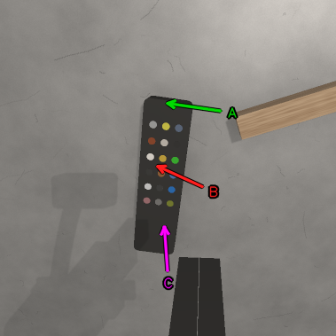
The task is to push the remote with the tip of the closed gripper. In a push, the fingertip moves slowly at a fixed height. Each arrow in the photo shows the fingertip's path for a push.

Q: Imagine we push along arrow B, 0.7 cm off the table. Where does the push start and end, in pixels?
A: From (202, 186) to (157, 166)

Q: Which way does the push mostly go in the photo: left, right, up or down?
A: left

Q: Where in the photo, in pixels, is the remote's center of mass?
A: (161, 180)

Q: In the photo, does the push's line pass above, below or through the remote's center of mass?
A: Above it

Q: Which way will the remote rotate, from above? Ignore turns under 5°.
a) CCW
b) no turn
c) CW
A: a
